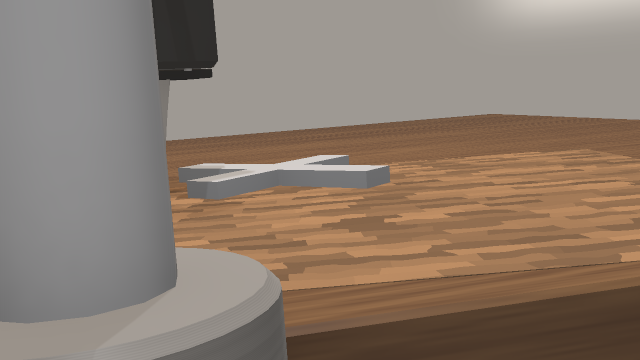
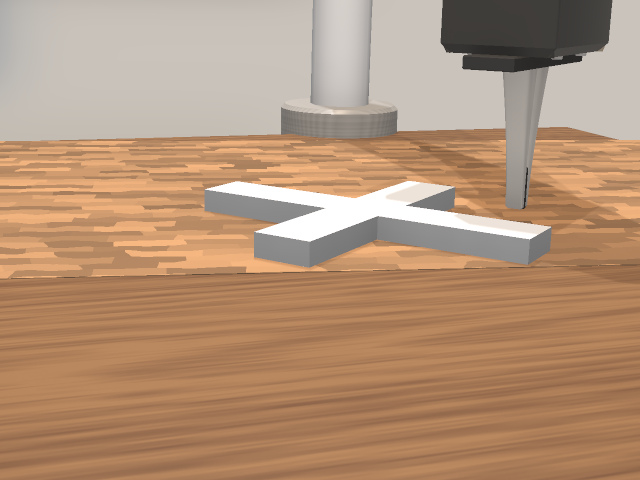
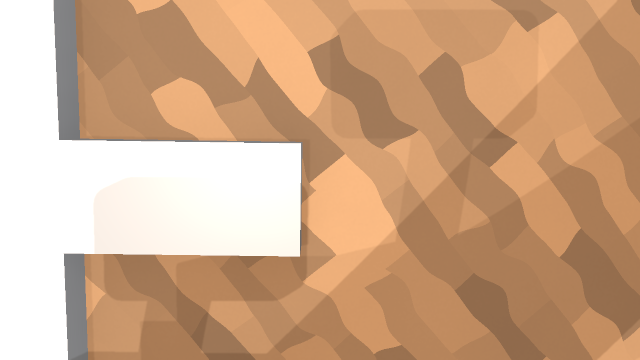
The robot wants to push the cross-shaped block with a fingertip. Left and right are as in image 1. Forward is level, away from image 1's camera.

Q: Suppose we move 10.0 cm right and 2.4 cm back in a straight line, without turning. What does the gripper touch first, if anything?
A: The cross-shaped block
